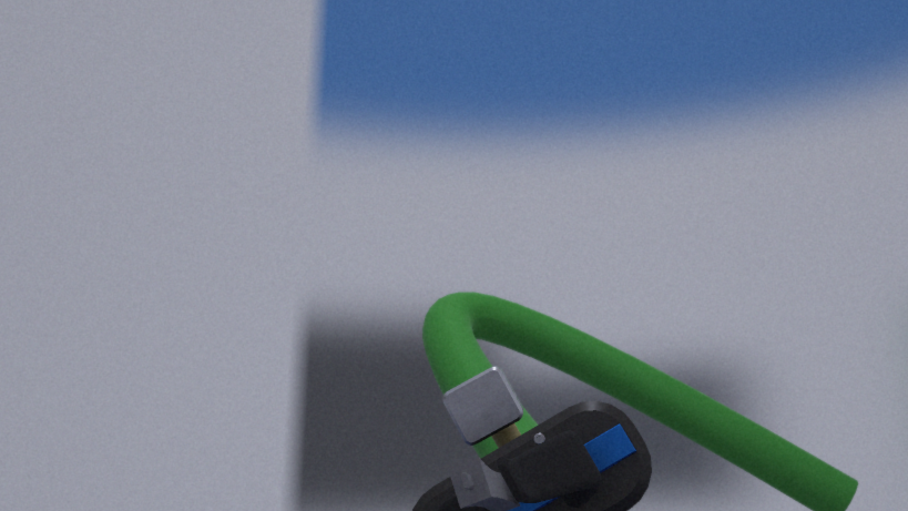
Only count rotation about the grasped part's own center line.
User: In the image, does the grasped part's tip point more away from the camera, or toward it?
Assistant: Toward
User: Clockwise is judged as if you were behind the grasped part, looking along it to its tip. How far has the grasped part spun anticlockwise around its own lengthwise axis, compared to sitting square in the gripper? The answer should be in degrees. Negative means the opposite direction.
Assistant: 10
